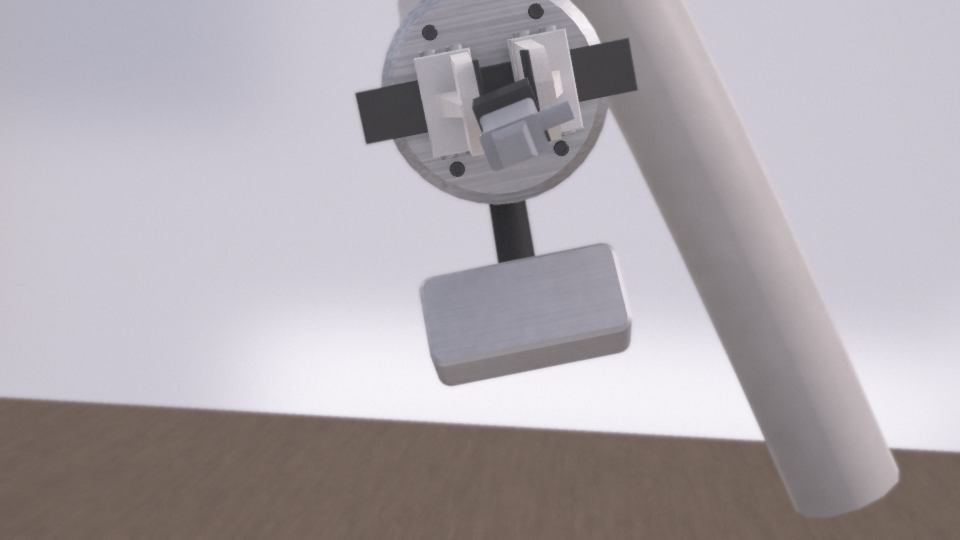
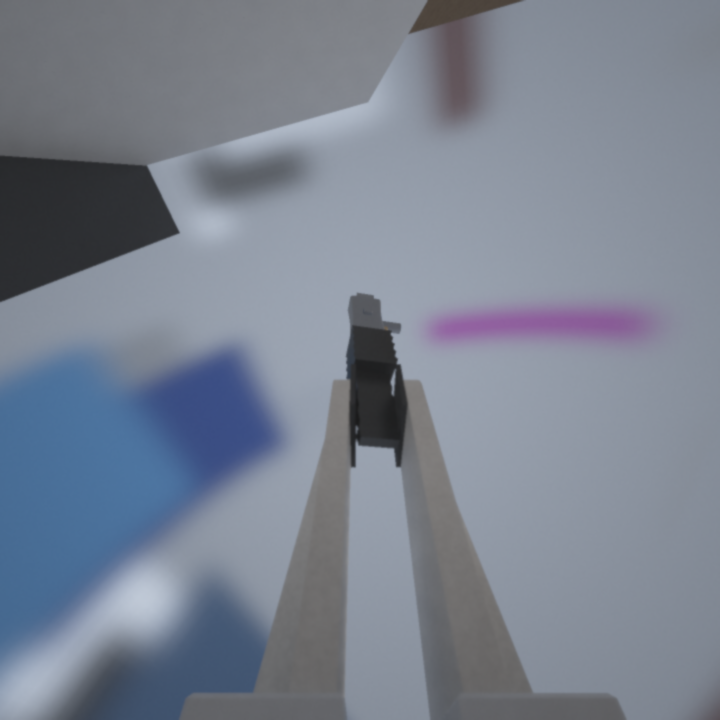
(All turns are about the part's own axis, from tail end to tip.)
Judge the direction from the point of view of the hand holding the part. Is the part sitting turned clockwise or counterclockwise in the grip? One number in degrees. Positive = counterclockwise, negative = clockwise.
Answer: -11
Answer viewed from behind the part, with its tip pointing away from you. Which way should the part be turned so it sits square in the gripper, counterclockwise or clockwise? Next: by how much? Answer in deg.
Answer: 11° counterclockwise
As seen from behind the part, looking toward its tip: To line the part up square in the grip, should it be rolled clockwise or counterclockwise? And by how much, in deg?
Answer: 11° counterclockwise
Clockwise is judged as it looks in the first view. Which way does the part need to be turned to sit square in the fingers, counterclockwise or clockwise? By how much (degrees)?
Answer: 11° clockwise
